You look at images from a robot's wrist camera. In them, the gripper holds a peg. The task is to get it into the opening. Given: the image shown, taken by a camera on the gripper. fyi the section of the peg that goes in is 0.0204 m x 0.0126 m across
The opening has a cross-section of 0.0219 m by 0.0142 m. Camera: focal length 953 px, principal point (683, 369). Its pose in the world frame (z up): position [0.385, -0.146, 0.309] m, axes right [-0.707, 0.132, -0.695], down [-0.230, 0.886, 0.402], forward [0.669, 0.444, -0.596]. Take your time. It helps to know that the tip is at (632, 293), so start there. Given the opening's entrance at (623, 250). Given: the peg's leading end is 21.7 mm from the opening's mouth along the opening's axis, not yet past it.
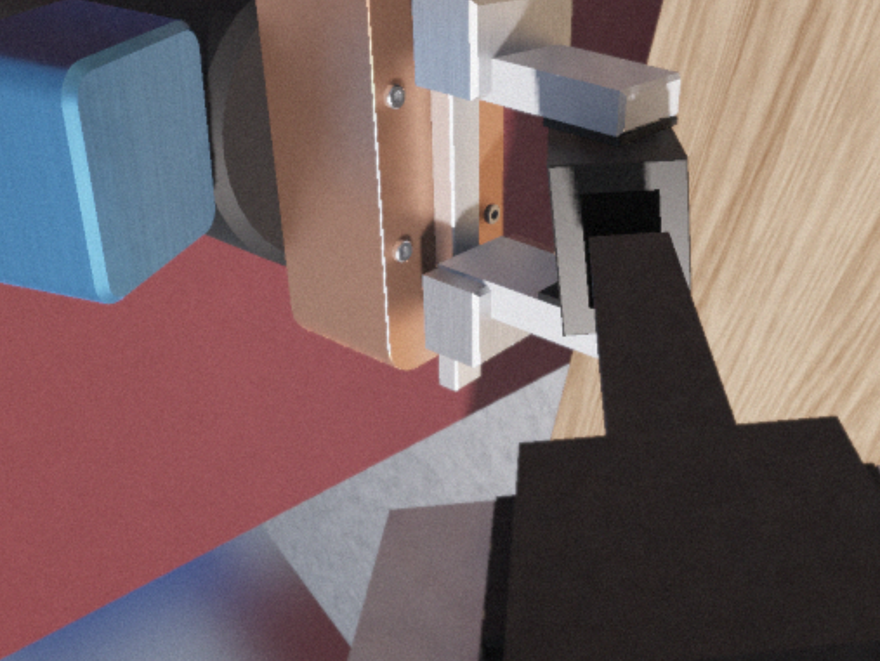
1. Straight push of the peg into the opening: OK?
Yes. It's lined up and straight, so slide it straight in.

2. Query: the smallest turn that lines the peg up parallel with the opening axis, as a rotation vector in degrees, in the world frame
[0, 0, 0]

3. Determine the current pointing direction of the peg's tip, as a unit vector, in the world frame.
[0.78, 0.00, -0.62]

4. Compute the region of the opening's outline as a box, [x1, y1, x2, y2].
[579, 189, 664, 309]

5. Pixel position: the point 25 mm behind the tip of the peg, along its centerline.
(644, 358)

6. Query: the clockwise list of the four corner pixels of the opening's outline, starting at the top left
(579, 194), (659, 189), (664, 303), (588, 309)

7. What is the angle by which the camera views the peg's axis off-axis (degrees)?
21.4

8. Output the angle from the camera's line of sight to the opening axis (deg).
18.8

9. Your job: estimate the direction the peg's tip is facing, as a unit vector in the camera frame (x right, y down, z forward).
[-0.12, -0.43, 0.89]

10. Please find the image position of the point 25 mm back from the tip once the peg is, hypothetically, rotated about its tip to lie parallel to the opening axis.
(644, 358)

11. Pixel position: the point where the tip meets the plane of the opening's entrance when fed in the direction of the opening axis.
(623, 250)
